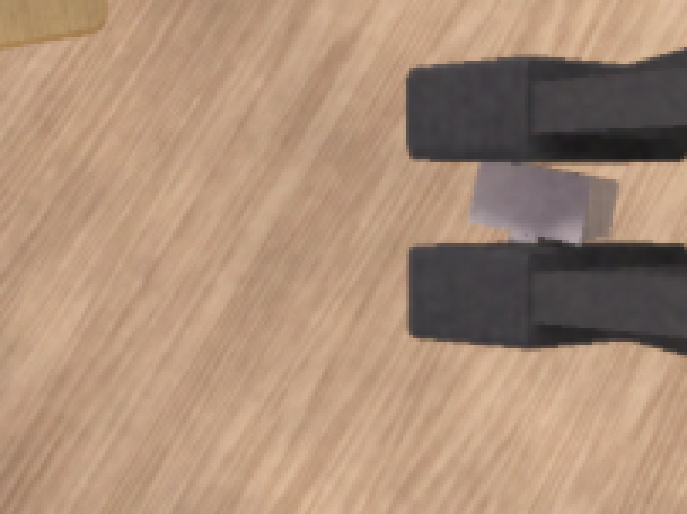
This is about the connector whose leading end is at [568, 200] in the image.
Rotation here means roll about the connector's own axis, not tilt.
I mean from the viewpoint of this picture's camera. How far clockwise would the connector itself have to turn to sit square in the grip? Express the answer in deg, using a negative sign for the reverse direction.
-11

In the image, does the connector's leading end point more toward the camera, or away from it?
Away

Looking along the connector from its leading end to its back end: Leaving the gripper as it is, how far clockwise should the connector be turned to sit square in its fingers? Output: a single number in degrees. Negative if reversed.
11

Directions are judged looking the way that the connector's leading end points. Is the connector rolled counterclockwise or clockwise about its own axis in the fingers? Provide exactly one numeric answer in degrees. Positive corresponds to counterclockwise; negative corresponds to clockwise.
-11
